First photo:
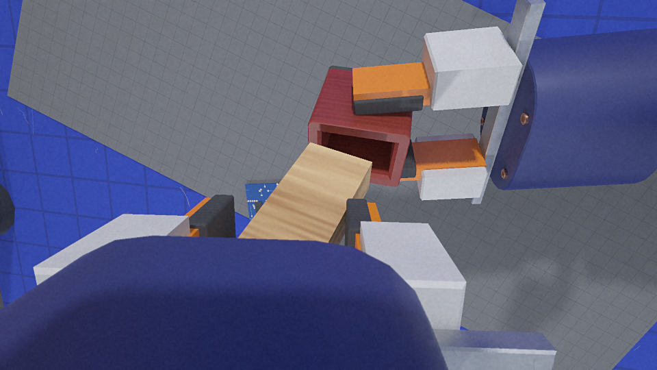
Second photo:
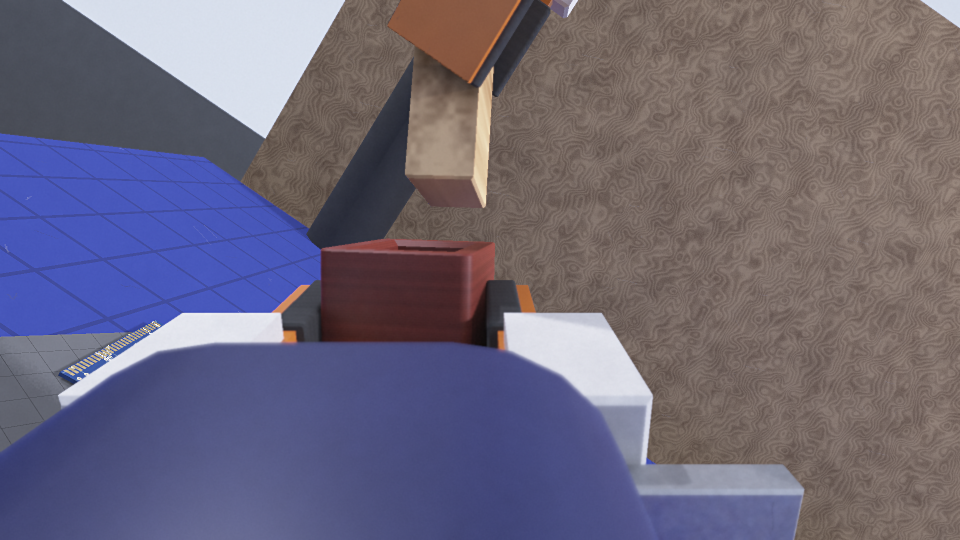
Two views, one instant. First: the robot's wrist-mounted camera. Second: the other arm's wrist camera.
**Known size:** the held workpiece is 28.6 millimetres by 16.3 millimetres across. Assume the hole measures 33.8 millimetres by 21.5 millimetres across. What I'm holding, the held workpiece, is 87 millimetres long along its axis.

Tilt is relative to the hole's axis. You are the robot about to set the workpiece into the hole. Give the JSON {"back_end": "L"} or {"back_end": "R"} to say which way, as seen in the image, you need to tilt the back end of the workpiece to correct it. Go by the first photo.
{"back_end": "R"}

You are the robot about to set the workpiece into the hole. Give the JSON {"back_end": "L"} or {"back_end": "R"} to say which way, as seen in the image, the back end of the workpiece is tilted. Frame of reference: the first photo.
{"back_end": "L"}

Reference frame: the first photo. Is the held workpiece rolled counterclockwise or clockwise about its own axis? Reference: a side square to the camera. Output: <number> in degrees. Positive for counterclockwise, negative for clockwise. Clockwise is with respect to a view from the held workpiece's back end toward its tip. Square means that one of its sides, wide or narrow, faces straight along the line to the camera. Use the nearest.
21

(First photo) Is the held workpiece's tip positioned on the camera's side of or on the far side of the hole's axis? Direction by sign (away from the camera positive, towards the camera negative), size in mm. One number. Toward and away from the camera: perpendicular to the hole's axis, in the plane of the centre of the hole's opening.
-6

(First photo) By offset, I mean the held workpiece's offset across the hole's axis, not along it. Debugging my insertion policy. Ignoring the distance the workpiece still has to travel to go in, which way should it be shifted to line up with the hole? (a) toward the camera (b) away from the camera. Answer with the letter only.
b

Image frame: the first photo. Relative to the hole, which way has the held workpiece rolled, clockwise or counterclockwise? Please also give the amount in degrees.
Counterclockwise, 1°
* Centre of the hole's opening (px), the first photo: [355, 156]
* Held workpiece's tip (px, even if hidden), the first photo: [340, 164]
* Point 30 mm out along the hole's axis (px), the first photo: [344, 205]
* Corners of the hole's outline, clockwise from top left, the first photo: [320, 133], [394, 145], [387, 177], [320, 166]
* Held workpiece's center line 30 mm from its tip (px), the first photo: [309, 213]
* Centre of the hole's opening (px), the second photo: [419, 244]
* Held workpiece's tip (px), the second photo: [448, 194]
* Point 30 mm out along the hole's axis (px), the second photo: [421, 123]
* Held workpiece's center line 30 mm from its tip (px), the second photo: [456, 84]
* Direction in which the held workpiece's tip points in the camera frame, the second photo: [-0.06, 0.99, -0.12]
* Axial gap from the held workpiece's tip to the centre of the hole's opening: 13 mm
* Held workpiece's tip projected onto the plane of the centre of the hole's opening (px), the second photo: [448, 244]
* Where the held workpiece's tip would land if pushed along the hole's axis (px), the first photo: [345, 145]

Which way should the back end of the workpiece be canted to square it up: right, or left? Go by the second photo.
It should be canted left.

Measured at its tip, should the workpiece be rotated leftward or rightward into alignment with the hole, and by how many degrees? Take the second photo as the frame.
Rightward, 3°

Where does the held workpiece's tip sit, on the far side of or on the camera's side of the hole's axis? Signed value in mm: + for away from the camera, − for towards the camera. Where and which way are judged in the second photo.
4

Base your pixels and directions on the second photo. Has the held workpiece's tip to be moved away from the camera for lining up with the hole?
No

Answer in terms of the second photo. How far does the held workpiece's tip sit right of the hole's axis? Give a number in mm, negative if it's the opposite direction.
7

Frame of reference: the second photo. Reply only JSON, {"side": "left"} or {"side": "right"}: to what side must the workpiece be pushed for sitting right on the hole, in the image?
{"side": "left"}
